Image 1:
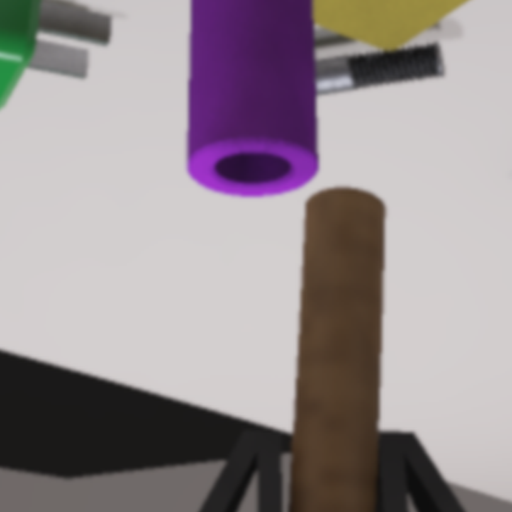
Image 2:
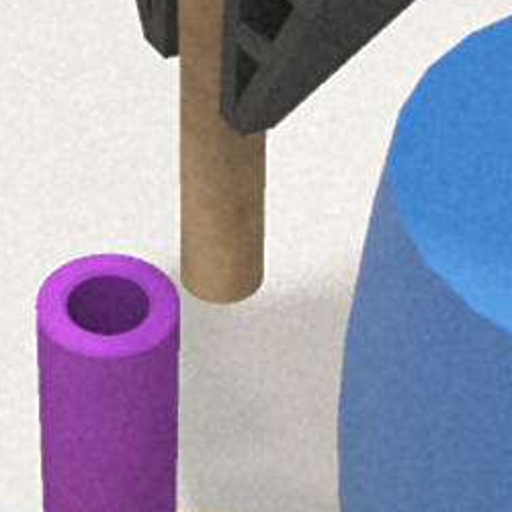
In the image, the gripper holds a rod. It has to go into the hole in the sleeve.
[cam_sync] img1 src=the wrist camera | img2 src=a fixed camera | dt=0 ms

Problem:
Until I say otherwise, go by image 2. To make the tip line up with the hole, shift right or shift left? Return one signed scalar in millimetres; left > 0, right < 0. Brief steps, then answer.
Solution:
Tip at [222, 278], hole at [107, 301]
Gap along the axis ≈ 8.1 mm
Pushed straight in, it lands at [220, 329]
Its miss has a component of 112.8 px right
Scale that way ≈ 8.98 px/mm
Offset = 112.8 / 8.98 = 12.6 mm
Answer: 12.6
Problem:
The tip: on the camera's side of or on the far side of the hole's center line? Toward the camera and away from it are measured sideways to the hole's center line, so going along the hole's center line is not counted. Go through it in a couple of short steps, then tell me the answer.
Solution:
Image 2: tip at [222, 278], hole at [107, 301]
Image 1: tip at [345, 203], hole at [252, 171]
Let g be the gap along the axis, d the offset away from image 2's camera, and s the offset to the right in image 2
s ≈ 12.6 mm
In image 2 it looks 2.4 mm out along the axis: 0.69 g + 0.72 d - 0.02 s = 2.4
In image 1 it looks 3.6 mm out along the axis: 0.89 g - 0.25 d - 0.37 s = 3.6
Solving: g = 8.1 mm, d = -4.1 mm
Answer: camera's side
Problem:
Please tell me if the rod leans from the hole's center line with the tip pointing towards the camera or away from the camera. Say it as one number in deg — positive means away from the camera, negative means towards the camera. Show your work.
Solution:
If it were straight, the rod would be seen about 44° from end-on
It's seen about 48° from end-on
Its back end leans 48 - 44 = 4° away from the camera, so its tip points towards the camera
Answer: -4
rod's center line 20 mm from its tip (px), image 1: [338, 372]
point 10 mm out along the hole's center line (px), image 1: [253, 245]
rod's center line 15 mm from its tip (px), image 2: [222, 172]
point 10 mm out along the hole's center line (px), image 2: [107, 238]
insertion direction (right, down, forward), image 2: [0.00, 0.70, 0.71]
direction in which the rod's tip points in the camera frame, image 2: [0.01, 0.75, 0.66]
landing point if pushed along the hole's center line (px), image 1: [343, 140]
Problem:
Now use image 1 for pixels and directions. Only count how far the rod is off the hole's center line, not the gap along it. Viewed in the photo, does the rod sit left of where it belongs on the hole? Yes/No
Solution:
No
